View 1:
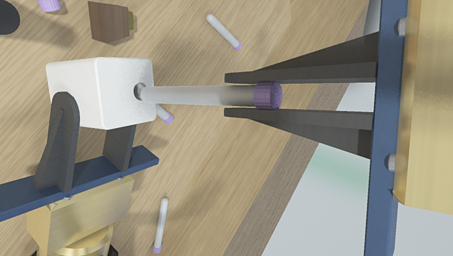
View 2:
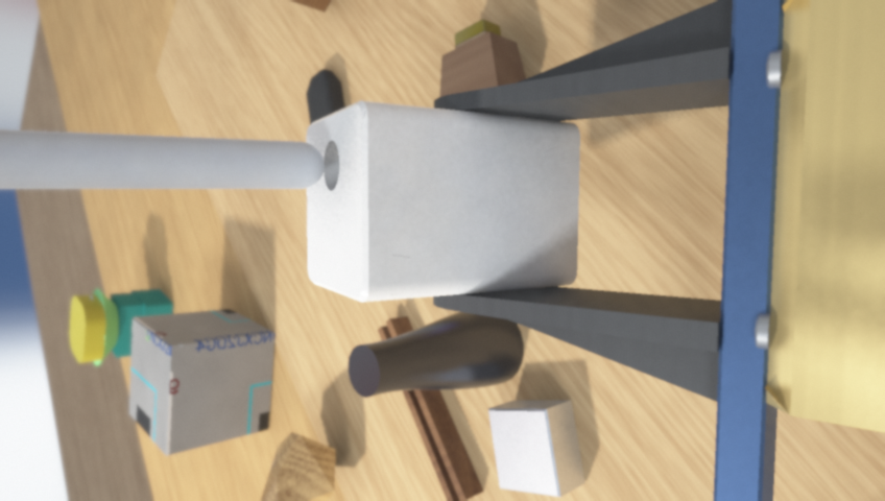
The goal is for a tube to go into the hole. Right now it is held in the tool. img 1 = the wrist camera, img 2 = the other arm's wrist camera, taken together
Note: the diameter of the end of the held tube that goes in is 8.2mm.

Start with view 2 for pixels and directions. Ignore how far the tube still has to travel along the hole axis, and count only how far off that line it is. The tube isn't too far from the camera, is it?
No, it isn't.

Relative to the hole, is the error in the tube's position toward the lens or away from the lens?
Toward the lens

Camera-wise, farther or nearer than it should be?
Nearer
